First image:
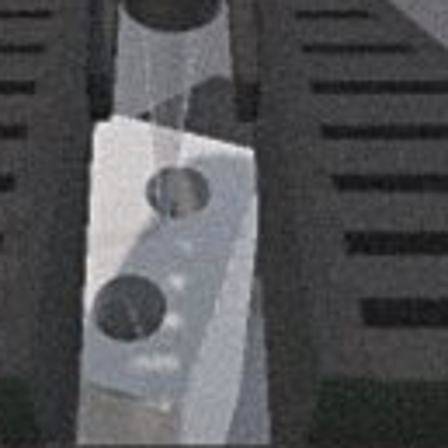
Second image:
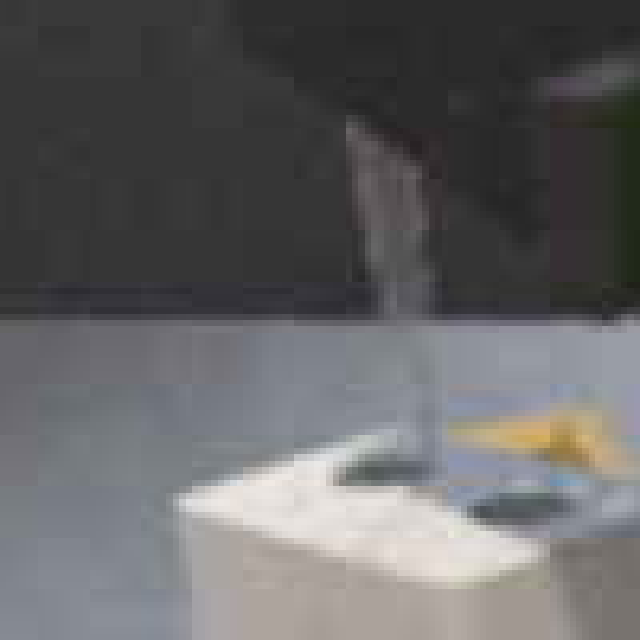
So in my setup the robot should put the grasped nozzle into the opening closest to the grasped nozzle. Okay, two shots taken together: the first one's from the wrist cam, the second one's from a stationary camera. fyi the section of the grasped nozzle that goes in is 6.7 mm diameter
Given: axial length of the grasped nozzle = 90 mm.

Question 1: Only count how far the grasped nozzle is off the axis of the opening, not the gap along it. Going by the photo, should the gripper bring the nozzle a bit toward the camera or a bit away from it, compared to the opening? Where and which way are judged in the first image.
A bit away from the camera, 6.0 mm.
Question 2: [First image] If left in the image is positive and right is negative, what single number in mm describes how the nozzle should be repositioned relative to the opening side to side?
-1.8 mm
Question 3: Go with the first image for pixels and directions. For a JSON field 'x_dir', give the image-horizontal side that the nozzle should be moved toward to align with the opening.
right
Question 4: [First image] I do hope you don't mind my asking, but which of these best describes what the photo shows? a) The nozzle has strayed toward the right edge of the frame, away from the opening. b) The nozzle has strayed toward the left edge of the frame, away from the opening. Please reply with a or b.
b
